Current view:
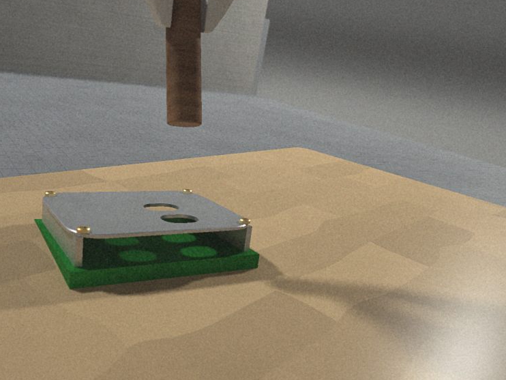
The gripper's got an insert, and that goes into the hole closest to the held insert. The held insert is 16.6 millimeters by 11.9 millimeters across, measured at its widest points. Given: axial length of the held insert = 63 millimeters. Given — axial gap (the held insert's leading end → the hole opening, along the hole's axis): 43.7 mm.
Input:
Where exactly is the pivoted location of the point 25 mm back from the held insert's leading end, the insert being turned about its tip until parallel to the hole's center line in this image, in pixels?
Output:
(189,67)
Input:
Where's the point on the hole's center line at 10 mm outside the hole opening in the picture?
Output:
(181,198)
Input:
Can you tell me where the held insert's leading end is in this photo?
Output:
(184,124)
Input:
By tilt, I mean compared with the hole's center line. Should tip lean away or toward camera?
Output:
away
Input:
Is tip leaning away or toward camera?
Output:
toward
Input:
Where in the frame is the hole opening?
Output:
(179,218)
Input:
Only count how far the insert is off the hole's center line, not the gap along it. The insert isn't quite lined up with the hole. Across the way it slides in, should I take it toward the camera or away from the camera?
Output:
toward
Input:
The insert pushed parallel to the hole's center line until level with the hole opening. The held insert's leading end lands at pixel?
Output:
(176,216)
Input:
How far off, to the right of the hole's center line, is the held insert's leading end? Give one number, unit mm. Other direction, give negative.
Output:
-2
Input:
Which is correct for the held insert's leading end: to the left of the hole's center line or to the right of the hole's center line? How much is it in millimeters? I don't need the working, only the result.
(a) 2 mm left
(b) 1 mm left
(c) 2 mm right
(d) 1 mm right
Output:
a
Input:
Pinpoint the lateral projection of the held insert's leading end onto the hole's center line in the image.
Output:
(188,125)
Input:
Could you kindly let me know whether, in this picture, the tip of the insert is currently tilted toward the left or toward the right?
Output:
The tip is tilted toward the right.
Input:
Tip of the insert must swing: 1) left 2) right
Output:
1
